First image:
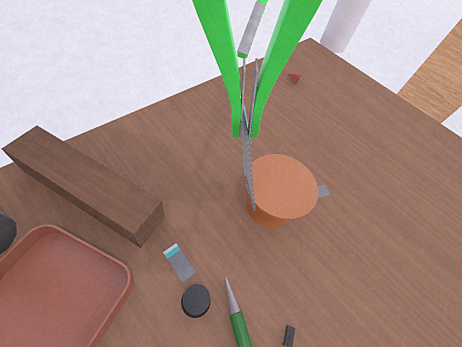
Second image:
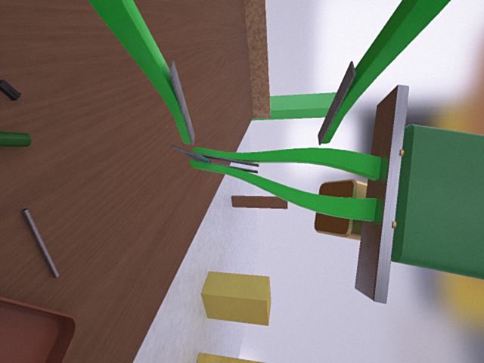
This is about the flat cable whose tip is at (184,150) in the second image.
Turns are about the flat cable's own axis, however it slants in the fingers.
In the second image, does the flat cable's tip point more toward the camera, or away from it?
Toward
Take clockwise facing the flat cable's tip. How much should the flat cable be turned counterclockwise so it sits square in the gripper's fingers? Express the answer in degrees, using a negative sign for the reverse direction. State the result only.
12
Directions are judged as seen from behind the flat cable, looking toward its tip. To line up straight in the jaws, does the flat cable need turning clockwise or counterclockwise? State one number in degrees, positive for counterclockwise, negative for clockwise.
-12
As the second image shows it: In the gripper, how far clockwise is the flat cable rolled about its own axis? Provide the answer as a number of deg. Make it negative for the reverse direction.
12
